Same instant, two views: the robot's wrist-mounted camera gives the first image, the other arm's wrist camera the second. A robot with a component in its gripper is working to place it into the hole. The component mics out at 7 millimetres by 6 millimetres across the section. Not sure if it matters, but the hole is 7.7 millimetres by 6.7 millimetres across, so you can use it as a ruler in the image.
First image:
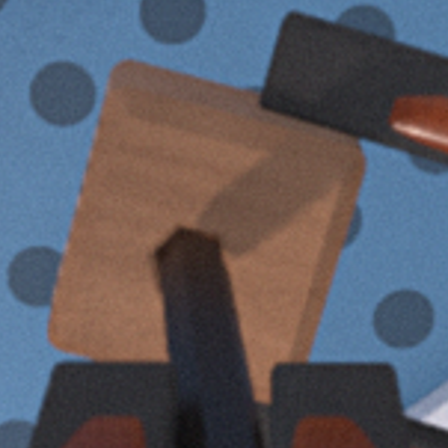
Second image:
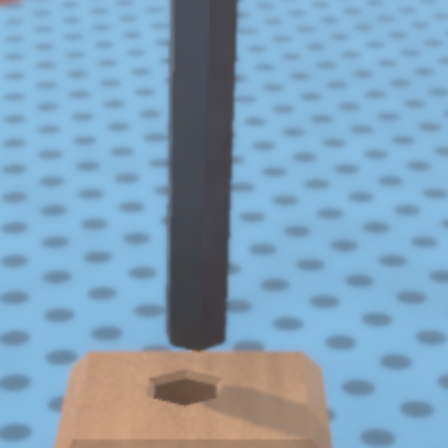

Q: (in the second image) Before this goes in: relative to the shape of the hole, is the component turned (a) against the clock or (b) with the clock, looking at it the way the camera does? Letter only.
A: a
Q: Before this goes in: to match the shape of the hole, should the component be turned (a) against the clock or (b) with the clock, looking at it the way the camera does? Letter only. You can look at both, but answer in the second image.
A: b
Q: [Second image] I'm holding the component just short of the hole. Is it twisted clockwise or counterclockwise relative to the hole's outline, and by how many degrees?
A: Counterclockwise, 9 degrees.
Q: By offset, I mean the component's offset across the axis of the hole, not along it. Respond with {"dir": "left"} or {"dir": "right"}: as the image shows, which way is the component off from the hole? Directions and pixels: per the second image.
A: {"dir": "right"}
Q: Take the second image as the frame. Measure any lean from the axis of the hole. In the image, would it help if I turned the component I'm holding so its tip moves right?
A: Yes
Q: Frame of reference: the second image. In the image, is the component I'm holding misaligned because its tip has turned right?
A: No
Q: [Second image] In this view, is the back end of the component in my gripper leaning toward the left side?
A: No
